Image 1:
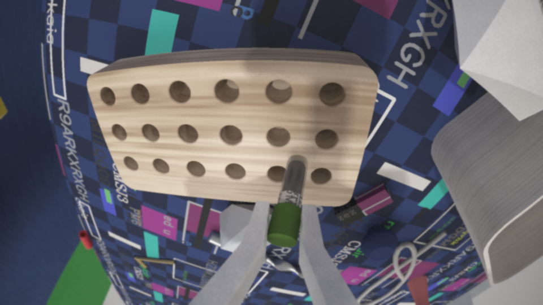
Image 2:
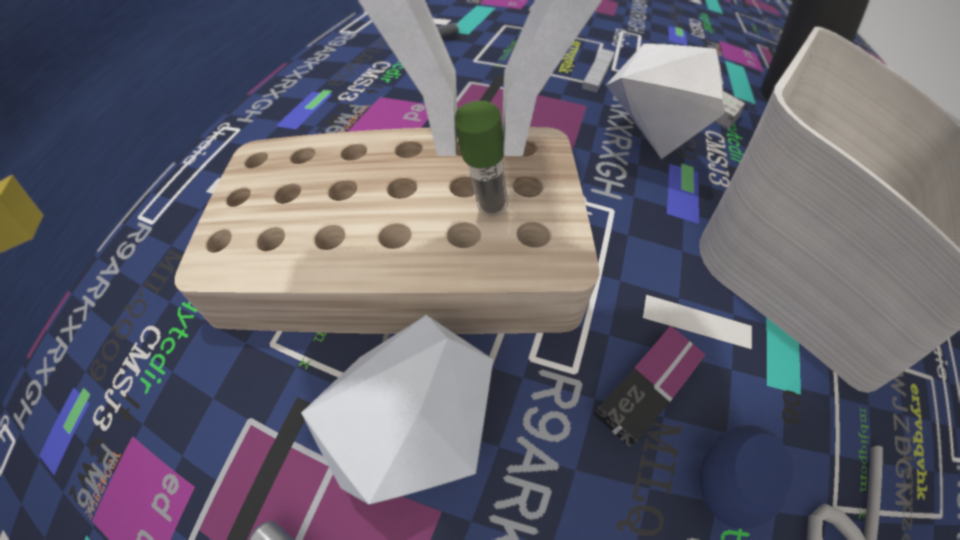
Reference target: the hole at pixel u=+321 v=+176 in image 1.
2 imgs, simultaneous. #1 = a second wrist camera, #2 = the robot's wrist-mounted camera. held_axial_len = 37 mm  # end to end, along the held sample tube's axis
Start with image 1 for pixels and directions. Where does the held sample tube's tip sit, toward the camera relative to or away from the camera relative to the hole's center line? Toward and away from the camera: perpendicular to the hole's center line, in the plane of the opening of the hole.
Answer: toward
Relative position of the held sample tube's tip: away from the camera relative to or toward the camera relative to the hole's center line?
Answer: toward
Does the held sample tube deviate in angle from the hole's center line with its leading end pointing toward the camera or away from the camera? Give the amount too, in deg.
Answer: toward, 8°
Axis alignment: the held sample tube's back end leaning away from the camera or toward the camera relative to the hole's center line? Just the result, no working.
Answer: away
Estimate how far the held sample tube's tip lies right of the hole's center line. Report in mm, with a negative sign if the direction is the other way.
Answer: -10.6
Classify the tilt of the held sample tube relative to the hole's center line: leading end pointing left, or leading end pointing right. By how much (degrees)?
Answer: right, 8°
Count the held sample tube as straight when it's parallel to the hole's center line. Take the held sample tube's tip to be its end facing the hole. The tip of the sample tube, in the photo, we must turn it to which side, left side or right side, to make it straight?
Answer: left
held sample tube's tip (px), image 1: (297, 164)
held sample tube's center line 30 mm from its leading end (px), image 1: (284, 224)
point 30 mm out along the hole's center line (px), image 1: (325, 227)
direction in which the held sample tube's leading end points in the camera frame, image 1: [0.22, -0.70, 0.69]
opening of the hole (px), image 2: (533, 233)
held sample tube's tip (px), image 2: (492, 205)
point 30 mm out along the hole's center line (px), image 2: (544, 153)
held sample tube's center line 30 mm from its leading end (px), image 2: (480, 136)
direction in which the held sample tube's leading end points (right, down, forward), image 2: [0.13, 0.44, 0.89]
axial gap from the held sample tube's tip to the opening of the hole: 2.8 mm
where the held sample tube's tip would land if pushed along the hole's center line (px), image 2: (492, 211)
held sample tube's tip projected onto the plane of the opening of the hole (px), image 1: (297, 160)
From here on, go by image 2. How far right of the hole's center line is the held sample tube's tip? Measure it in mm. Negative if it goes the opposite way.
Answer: -12.8
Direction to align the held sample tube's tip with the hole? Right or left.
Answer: right
